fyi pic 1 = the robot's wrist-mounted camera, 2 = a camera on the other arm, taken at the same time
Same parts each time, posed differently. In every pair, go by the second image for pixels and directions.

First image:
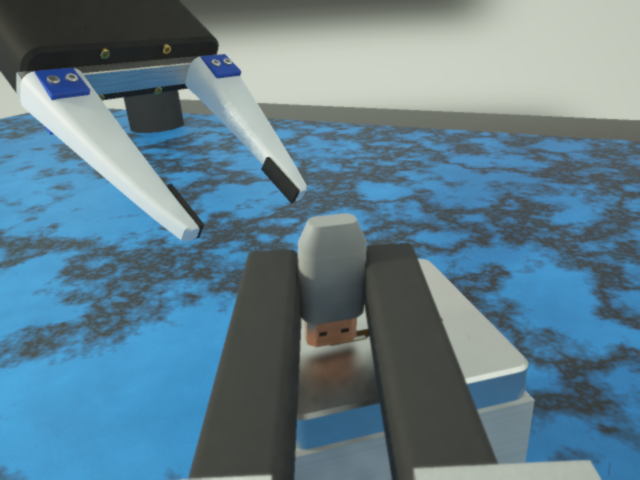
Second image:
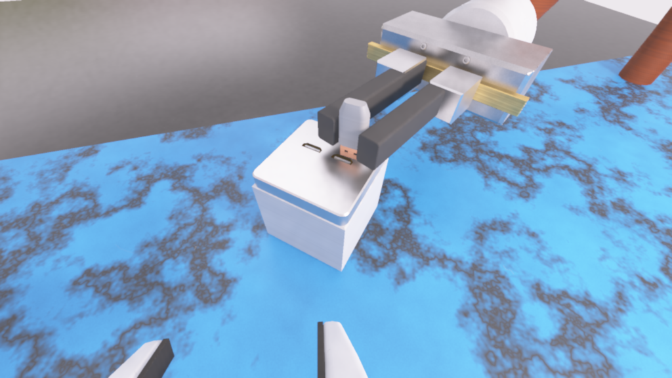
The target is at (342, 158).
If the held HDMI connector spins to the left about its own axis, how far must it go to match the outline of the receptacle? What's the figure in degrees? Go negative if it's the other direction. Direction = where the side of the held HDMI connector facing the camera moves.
1
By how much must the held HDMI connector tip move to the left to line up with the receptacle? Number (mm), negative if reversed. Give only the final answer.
5.8
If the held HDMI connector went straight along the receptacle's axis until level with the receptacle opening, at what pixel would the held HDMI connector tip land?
(351, 158)
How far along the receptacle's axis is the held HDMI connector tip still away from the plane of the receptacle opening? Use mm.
2.4 mm

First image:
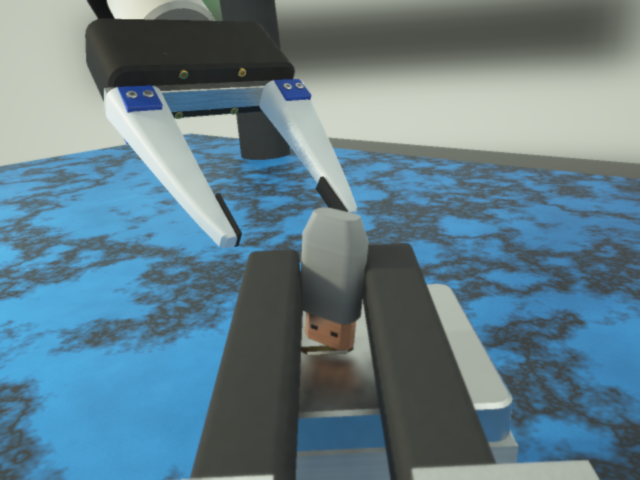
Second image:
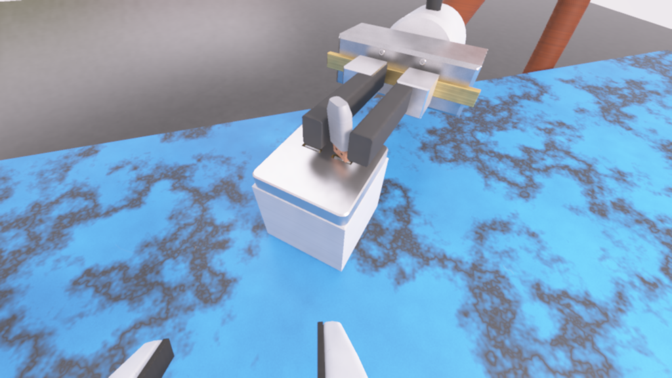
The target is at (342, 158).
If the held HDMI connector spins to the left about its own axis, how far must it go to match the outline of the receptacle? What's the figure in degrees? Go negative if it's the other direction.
-32
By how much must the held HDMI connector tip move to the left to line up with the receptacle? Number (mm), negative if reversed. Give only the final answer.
-0.1
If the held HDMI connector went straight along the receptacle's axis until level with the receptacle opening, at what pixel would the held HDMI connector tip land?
(342, 158)
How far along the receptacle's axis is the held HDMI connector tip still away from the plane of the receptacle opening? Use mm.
2.7 mm

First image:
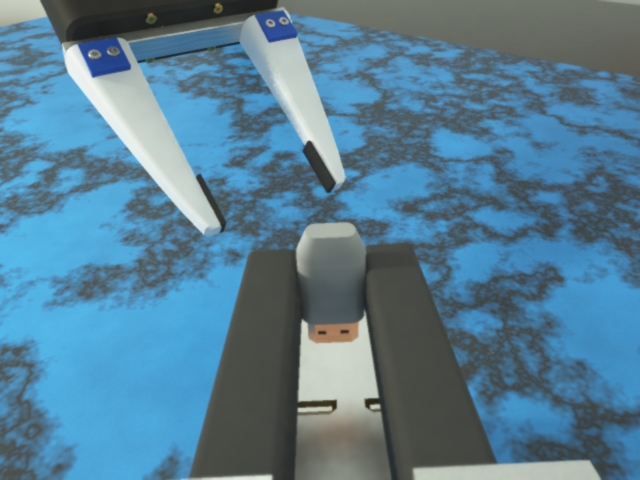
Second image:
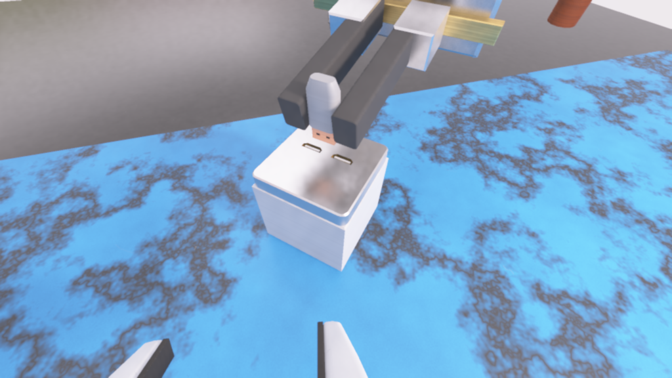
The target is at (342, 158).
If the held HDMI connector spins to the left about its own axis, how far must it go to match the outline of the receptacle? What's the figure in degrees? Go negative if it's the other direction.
0
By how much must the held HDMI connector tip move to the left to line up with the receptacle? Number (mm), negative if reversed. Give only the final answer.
-10.5
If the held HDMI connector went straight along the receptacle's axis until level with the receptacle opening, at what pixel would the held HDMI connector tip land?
(325, 163)
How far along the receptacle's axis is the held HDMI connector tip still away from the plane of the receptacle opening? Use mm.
19.0 mm

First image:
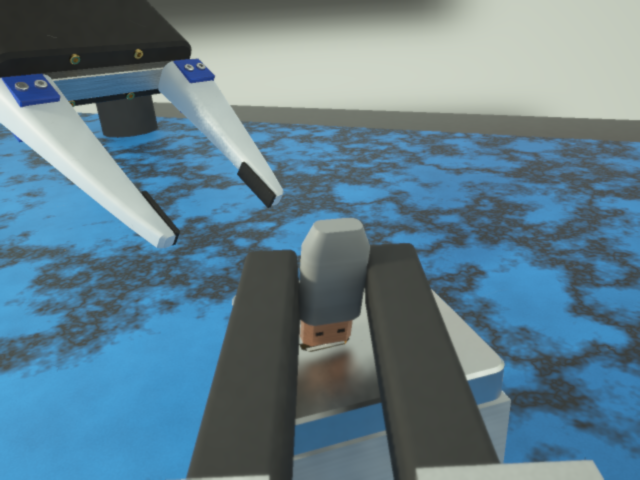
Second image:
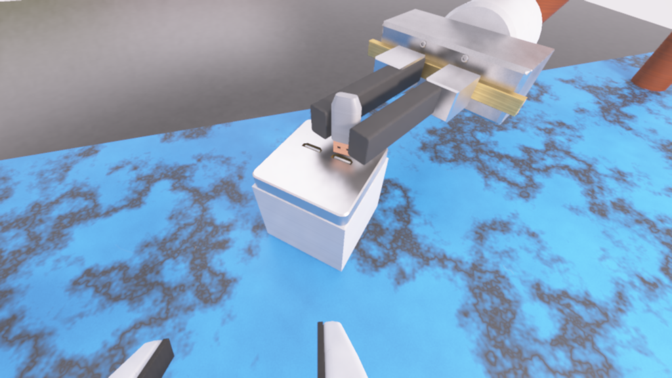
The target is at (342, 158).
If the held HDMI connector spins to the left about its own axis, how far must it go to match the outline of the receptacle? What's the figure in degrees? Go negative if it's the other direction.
1
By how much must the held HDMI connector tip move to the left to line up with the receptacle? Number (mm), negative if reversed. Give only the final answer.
1.3
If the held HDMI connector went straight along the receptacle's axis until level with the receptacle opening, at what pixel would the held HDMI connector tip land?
(344, 156)
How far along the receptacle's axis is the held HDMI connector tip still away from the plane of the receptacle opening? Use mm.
3.2 mm

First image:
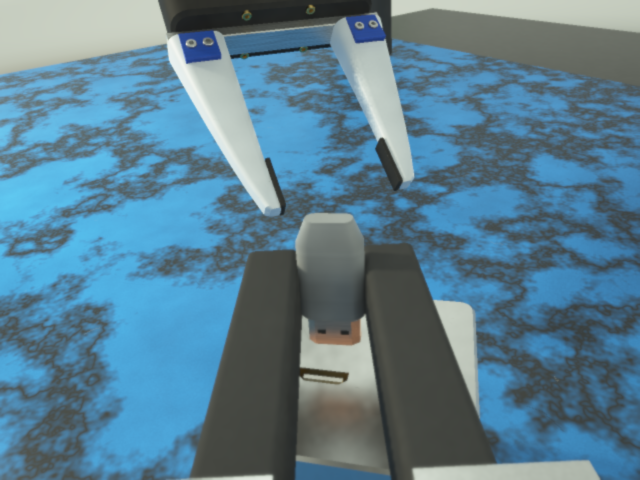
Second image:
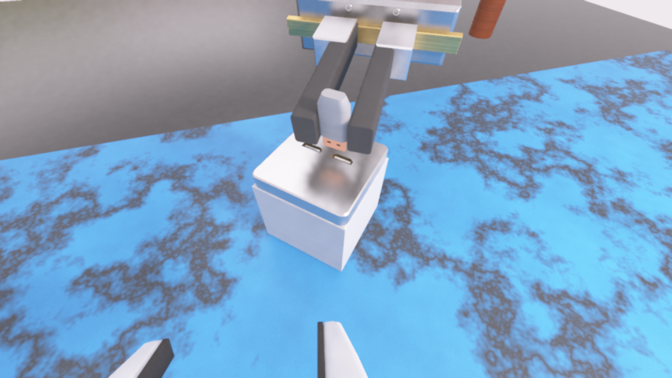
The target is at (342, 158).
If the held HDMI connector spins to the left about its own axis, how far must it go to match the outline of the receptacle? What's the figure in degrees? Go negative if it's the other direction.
3
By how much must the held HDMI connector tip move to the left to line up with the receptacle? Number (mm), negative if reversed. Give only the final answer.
-4.6
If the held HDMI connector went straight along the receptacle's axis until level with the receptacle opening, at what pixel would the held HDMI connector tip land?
(335, 159)
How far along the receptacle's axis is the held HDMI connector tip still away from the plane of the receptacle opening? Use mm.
11.3 mm

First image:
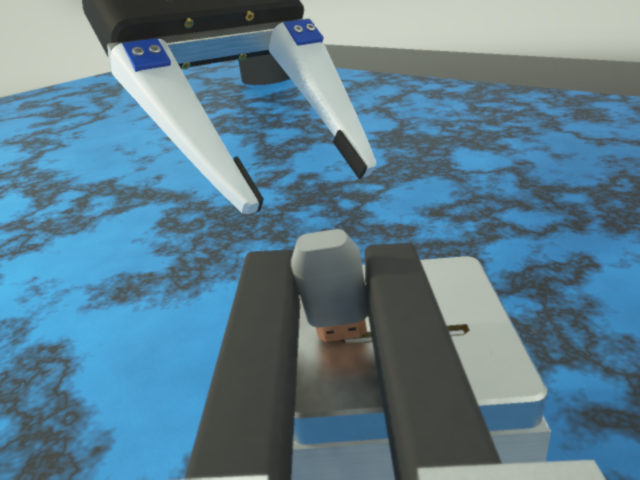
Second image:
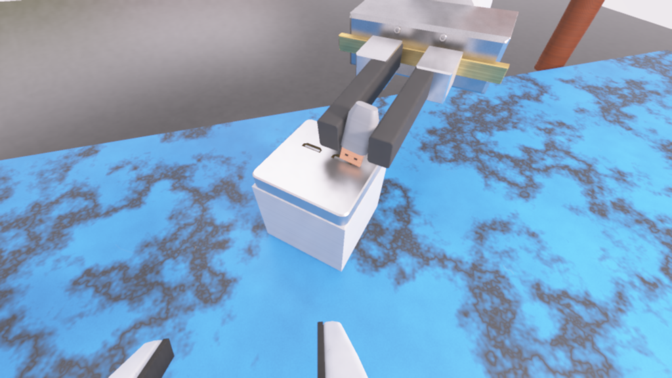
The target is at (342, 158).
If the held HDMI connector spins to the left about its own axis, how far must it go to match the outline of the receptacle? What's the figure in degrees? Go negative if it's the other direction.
0
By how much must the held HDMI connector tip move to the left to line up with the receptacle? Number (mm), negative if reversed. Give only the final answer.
5.4
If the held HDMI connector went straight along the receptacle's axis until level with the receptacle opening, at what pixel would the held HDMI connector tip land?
(350, 162)
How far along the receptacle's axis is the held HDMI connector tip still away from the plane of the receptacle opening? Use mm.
1.5 mm
